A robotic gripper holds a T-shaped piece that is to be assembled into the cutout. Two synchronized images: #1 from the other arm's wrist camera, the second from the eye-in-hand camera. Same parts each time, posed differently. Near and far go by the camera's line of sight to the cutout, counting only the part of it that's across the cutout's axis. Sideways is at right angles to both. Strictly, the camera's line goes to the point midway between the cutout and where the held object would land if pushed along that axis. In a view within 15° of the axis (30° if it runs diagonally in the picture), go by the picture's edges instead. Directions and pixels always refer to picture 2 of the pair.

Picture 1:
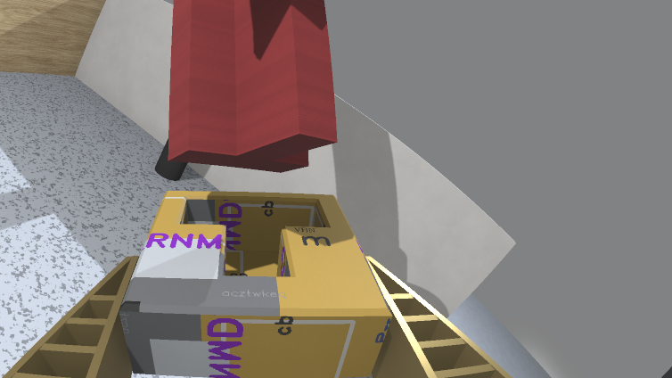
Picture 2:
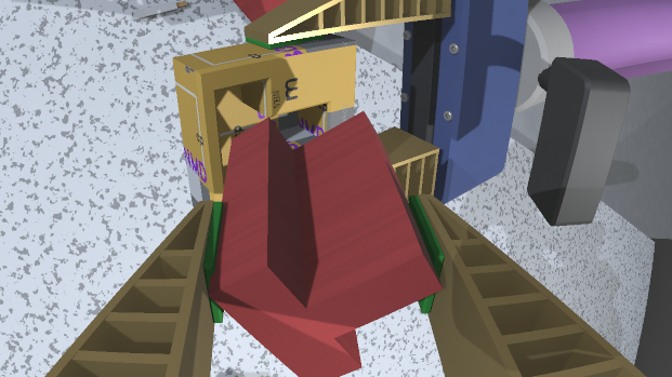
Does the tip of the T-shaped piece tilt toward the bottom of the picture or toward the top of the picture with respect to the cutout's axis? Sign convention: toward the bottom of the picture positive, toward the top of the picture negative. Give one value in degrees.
-21.1
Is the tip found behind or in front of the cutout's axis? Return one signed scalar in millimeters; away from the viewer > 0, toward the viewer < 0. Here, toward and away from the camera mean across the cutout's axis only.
-1
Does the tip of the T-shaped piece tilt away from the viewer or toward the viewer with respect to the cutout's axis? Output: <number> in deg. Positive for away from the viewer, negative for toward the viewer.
23.2
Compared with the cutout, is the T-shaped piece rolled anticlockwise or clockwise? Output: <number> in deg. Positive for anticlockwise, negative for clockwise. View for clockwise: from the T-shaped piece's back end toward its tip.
31.4
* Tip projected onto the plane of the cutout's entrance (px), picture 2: (280, 131)

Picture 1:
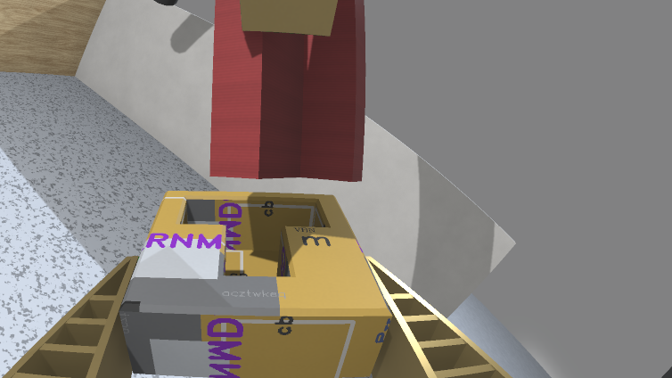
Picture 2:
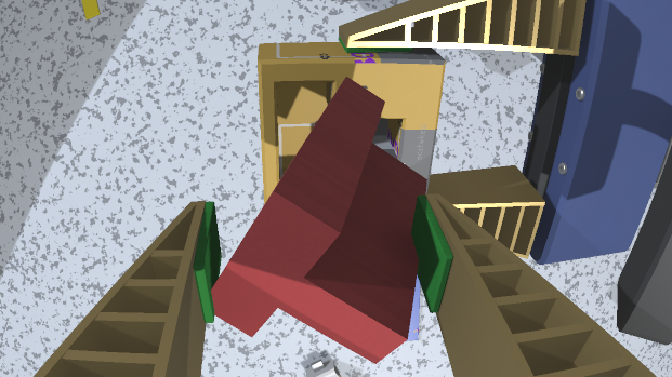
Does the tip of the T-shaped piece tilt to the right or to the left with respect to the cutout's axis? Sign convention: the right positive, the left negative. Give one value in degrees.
17.5
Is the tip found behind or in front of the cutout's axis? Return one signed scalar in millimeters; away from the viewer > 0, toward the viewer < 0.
-1
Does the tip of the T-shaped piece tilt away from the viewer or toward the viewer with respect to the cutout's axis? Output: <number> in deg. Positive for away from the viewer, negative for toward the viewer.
7.1
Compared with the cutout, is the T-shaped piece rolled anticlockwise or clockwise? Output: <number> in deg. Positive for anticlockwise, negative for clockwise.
-28.7
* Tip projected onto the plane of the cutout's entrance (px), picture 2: (357, 133)

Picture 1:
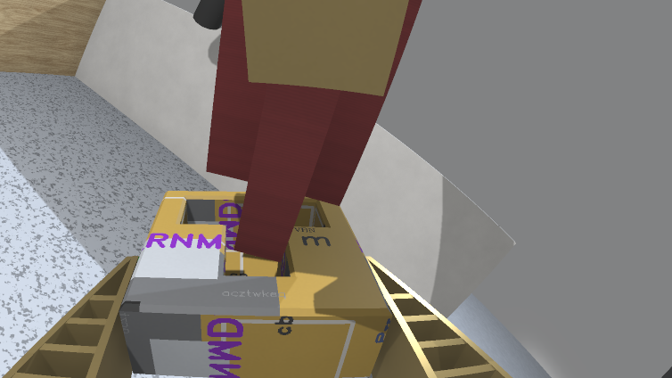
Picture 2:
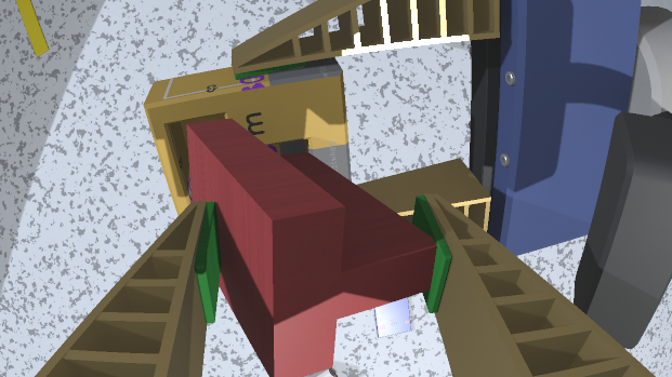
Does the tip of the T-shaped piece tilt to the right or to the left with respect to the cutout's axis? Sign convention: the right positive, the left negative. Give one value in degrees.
-18.2
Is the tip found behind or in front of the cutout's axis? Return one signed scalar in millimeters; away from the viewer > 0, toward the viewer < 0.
-4
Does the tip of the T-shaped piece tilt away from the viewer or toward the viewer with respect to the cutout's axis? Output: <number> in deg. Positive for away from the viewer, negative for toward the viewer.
9.7
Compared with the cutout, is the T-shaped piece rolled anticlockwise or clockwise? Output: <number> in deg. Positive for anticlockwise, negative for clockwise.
-10.7
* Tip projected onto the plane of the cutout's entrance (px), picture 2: (250, 161)

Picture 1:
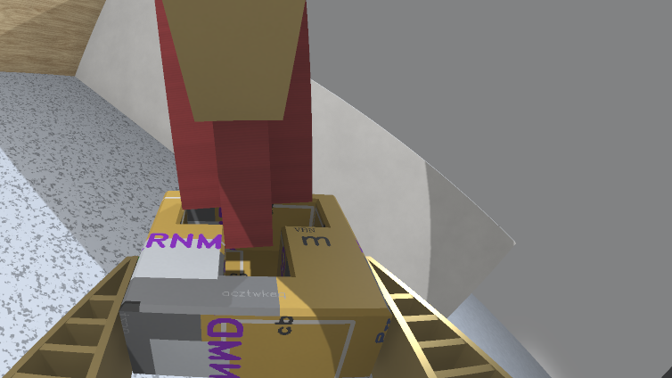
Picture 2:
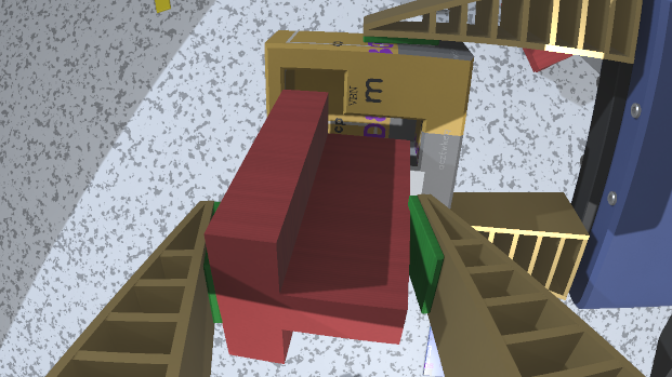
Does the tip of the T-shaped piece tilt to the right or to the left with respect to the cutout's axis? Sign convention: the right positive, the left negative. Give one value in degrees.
1.4
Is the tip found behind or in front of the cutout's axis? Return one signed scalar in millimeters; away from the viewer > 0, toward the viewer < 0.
2
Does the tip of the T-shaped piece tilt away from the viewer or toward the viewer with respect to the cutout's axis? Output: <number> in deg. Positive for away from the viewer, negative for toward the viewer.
-5.5
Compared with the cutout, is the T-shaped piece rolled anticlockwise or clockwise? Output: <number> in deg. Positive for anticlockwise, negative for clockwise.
0.0
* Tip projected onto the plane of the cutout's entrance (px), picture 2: (346, 145)

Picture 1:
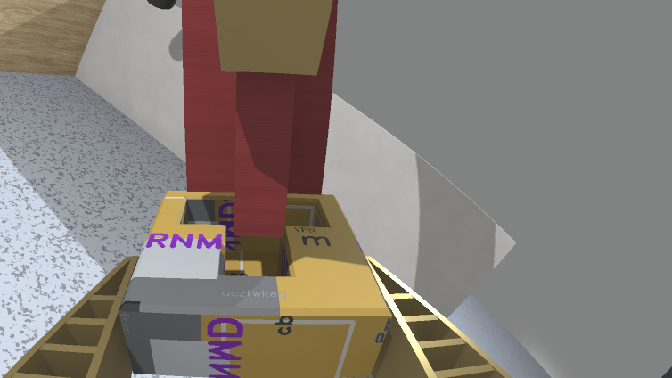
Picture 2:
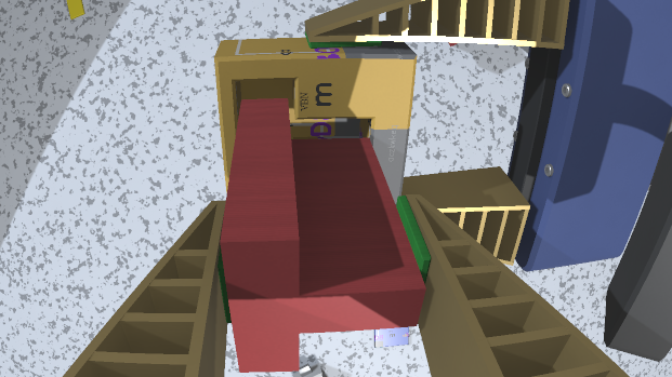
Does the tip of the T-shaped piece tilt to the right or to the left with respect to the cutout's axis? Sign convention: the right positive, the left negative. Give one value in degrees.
0.0
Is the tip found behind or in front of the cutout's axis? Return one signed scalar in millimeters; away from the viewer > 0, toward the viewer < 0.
0
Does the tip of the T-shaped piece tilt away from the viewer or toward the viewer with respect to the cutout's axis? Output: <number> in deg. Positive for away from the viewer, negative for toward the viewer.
0.0
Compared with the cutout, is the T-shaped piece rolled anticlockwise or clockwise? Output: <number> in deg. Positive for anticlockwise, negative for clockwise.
0.0
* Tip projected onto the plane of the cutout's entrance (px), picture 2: (305, 142)
